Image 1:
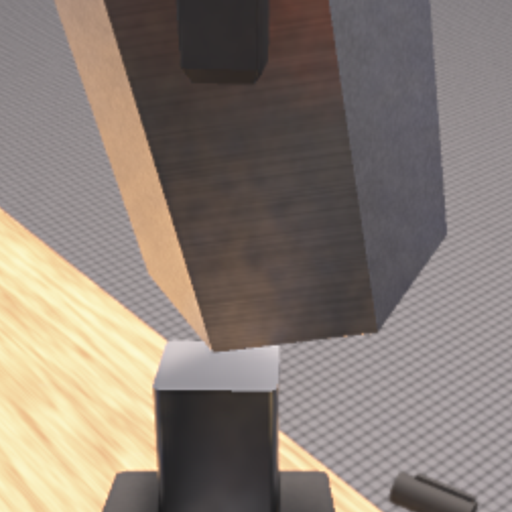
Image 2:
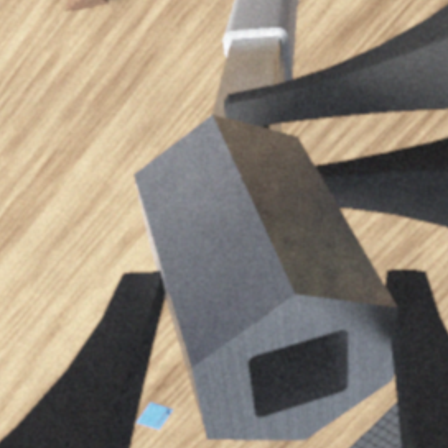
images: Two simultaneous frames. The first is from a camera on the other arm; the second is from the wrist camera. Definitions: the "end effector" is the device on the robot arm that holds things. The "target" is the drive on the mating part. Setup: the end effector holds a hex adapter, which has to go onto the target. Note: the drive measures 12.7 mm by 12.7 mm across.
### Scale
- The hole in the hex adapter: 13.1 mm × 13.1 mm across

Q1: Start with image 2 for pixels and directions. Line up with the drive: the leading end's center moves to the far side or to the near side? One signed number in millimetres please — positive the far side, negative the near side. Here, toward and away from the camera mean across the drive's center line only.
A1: 7.7
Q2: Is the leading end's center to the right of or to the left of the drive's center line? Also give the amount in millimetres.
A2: 2.4 mm left
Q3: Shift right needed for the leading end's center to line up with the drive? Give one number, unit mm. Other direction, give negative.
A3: 2.4
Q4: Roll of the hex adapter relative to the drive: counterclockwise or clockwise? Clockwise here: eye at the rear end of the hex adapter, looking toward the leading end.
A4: clockwise
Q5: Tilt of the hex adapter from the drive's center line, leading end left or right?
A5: left
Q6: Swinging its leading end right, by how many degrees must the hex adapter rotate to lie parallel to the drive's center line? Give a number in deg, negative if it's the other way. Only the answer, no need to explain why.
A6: 21.2
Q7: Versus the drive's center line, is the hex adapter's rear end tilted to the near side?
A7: no
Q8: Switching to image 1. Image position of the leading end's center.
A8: (295, 256)
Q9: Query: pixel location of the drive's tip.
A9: (219, 364)
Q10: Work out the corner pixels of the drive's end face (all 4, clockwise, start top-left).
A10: (166, 340), (280, 341), (277, 391), (150, 389)
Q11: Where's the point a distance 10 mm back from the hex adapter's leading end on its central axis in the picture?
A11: (278, 172)
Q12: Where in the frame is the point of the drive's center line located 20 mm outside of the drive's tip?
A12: (214, 177)
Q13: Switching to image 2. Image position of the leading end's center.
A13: (222, 190)
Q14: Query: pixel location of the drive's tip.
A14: (235, 195)
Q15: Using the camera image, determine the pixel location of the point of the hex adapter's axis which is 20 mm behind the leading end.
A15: (257, 273)
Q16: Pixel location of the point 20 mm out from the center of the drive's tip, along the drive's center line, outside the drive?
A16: (224, 259)
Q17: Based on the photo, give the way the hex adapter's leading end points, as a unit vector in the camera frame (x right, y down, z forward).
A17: [-0.34, -0.62, 0.70]
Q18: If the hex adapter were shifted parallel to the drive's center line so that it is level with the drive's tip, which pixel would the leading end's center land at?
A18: (229, 156)
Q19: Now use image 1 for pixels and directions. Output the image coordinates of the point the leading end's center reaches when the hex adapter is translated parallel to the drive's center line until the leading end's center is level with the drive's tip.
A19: (294, 365)
